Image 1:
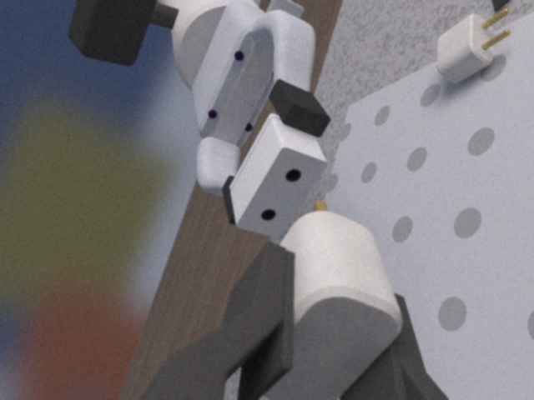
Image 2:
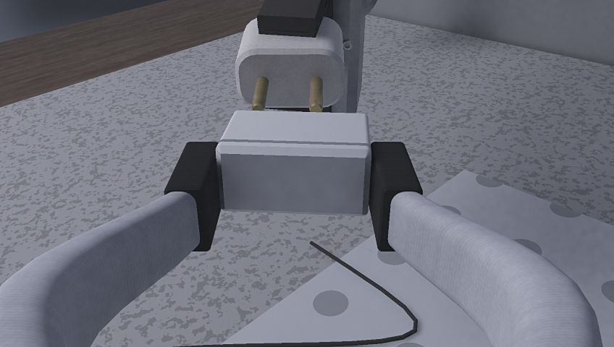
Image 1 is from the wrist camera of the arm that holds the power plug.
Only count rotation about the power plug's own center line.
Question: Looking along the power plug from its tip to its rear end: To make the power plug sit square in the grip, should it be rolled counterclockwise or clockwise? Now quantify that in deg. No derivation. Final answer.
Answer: 0°
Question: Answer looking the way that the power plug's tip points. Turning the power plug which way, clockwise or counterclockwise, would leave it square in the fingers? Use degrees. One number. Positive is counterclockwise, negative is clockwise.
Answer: 0
